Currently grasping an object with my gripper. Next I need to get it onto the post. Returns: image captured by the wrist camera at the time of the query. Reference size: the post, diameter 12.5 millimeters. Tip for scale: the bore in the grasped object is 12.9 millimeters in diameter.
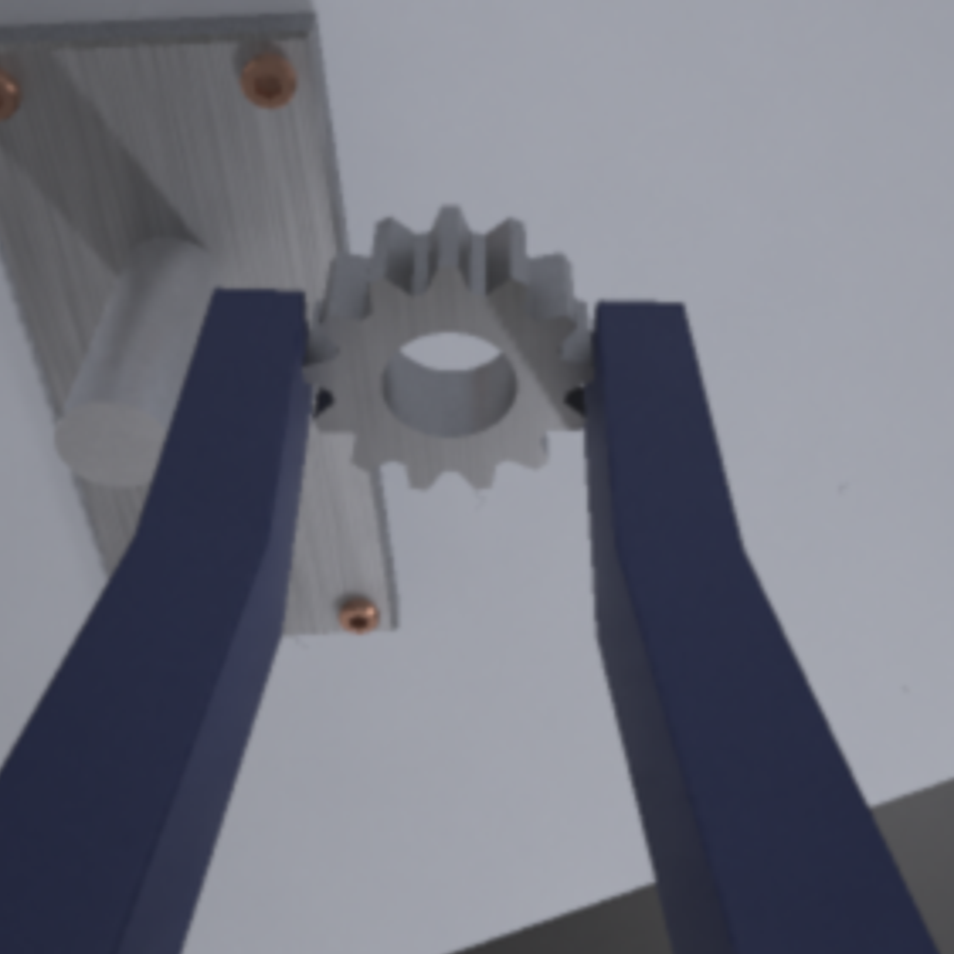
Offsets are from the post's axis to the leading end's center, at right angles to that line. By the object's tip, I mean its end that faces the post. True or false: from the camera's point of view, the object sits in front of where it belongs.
True

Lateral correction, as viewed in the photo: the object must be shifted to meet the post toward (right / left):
Left

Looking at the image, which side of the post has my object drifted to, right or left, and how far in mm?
Right, 31.3 mm
